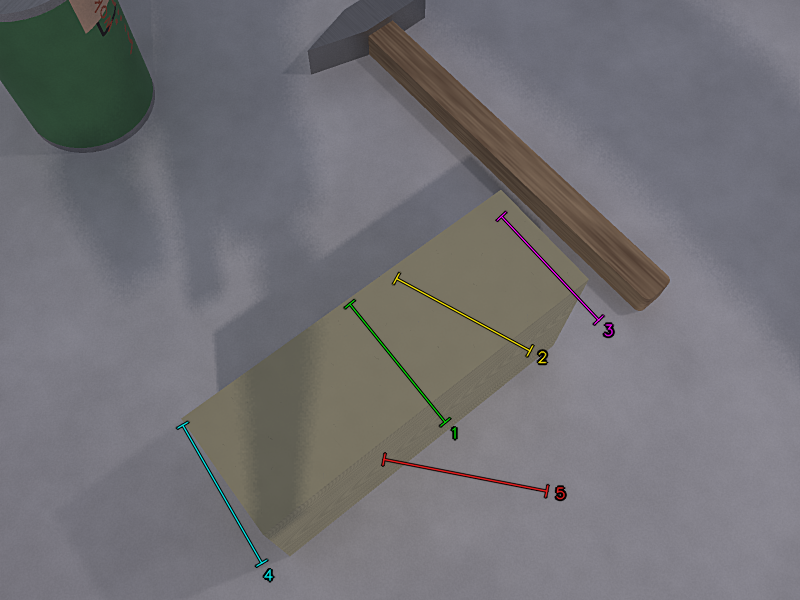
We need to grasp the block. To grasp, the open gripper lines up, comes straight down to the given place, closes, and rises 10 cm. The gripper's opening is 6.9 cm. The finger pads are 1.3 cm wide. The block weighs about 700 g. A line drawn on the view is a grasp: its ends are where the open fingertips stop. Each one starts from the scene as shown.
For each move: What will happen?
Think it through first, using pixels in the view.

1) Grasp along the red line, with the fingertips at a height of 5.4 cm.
Open fingertips: (384, 459) and (546, 491)
Way in: a finger hits the block at (385, 426).
Answer: A finger hits the block on the way in.

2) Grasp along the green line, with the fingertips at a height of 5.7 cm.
Open fingertips: (349, 304) and (445, 422)
Way in: clear.
The fingers overlap it by 2.5 cm from their tips.
Width at the pads: 5.6 cm
Once gripped, the pads press on it head-on.
Weight: about 700 g
Center of mass: (393, 377), 0.2 cm horizontally from the middle of where it's gripped
The pads can hold that.
Answer: It's held firmly, and lifts cleanly.
